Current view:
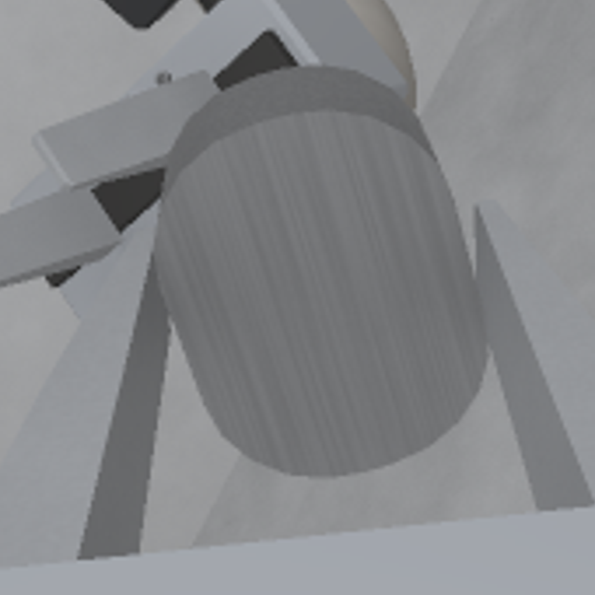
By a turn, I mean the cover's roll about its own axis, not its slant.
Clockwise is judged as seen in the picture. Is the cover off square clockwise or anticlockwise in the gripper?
Anticlockwise
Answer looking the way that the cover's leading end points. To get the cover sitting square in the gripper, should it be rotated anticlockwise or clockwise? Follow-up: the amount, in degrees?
12° clockwise
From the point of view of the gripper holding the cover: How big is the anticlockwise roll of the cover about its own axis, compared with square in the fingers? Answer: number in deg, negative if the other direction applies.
12
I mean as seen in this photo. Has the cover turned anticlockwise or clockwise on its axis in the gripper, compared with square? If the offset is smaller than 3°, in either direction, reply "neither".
Anticlockwise
